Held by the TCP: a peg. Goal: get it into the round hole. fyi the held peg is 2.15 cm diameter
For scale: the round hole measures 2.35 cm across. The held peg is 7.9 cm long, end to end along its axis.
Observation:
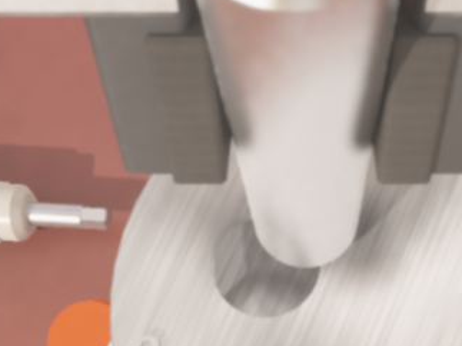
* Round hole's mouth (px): (265, 262)
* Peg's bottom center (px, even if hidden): (306, 221)
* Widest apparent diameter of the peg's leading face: 83 px
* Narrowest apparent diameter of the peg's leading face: 77 px
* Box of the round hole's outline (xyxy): [210, 209, 321, 317]
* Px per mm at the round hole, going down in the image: 4.6
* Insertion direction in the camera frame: [0.00, 0.16, 0.99]
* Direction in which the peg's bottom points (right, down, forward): [0.02, 0.26, 0.97]
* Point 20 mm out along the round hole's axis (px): (259, 240)

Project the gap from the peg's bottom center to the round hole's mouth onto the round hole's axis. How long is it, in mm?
Unclear from nearly end-on: roughly 0 to 9 mm. A look from the side would help.
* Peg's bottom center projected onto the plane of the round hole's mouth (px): (306, 224)
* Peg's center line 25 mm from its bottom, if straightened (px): (306, 182)

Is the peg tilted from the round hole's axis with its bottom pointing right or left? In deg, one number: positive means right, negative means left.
1.0

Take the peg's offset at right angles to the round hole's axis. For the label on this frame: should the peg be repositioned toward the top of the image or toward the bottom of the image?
Bottom

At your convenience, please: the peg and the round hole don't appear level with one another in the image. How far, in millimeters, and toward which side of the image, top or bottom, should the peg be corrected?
Toward the bottom, 8.5 mm

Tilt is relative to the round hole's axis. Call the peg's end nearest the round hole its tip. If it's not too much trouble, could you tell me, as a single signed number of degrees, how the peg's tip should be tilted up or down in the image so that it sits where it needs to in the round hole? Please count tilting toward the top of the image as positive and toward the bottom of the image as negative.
+5.8°

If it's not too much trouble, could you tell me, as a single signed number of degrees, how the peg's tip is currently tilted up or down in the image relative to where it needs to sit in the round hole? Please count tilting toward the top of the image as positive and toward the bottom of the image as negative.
-5.8°

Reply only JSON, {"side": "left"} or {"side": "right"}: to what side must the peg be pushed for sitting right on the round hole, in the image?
{"side": "left"}

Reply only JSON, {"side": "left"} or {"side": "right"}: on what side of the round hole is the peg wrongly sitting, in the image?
{"side": "right"}
